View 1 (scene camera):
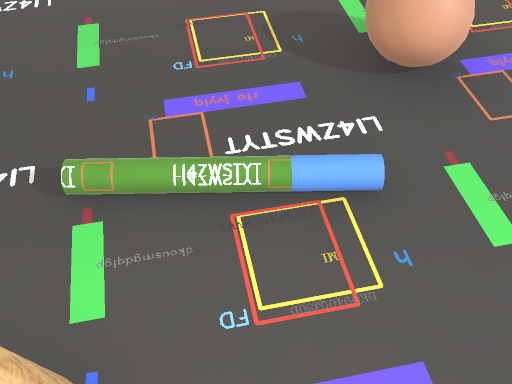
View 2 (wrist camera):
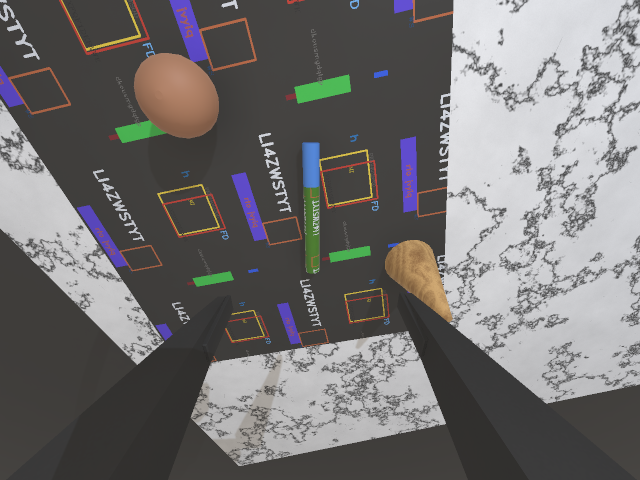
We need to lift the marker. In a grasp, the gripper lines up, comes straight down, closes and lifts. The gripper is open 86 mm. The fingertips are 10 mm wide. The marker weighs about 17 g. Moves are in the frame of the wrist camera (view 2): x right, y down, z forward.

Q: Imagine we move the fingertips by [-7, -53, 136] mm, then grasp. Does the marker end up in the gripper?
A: Yes

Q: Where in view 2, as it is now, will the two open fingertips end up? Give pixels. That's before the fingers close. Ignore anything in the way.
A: [271, 220] and [351, 220]

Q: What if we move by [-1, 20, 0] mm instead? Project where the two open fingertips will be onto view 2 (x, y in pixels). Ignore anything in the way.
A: [230, 340] and [396, 337]

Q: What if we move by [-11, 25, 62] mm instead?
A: [247, 313] and [358, 311]

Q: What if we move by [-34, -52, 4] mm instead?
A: [171, 201] and [332, 200]

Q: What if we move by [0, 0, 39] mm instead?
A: [253, 287] and [380, 285]

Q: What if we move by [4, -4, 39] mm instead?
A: [259, 281] and [385, 279]

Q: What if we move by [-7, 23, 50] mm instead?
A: [247, 316] and [366, 314]

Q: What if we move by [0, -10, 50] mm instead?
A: [257, 270] and [375, 268]

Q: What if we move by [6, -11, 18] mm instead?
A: [253, 276] and [398, 273]
